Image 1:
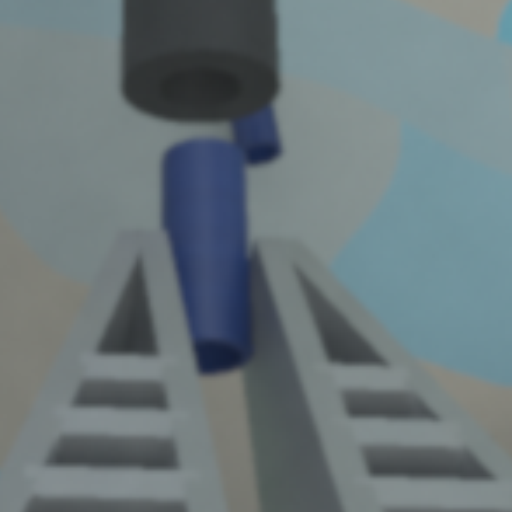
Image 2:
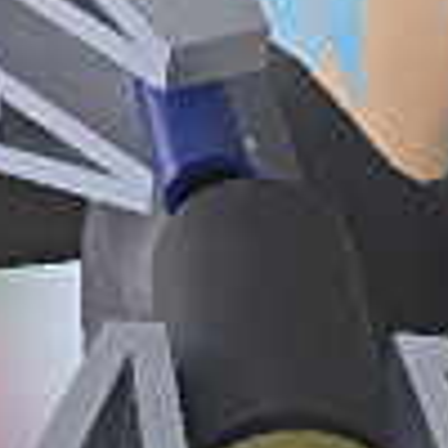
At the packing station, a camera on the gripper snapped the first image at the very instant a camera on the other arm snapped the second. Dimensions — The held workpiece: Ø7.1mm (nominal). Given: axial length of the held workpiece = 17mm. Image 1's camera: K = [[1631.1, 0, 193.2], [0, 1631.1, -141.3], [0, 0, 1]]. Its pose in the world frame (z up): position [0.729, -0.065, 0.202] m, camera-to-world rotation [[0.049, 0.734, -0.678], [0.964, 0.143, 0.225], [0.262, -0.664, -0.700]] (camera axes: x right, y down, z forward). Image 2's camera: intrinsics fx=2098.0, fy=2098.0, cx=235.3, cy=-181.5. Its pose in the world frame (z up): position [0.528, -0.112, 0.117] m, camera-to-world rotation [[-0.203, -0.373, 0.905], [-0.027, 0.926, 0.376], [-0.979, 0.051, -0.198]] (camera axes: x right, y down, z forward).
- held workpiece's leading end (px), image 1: [203, 160]
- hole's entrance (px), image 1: [200, 88]
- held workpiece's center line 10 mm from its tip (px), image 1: [205, 269]
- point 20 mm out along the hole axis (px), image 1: [204, 311]
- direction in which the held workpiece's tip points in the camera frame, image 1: [-0.01, -0.75, 0.66]
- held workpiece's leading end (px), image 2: [213, 197]
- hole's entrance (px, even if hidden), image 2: [253, 265]
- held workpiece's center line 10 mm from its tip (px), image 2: [191, 123]
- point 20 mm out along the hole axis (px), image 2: [232, 117]
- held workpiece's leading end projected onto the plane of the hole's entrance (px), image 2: [220, 259]
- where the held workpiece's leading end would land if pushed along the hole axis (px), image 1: [201, 75]
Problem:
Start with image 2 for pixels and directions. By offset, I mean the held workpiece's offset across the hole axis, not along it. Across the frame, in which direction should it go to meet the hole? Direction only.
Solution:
right
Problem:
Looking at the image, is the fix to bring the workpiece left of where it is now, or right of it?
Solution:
The fix is to bring it right.
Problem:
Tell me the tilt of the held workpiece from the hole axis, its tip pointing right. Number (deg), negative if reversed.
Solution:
6
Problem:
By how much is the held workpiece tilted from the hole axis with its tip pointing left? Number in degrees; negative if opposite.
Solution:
-6
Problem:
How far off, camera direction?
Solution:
0.8 mm too close to the camera.
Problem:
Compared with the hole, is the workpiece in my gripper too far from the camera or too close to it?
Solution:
It's too close to the camera.
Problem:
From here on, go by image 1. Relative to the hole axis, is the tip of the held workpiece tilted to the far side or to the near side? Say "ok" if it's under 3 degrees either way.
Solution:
far side
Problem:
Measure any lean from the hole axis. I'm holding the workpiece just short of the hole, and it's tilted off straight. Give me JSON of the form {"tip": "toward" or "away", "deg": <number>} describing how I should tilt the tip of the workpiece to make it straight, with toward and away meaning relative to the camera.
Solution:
{"tip": "toward", "deg": 6}
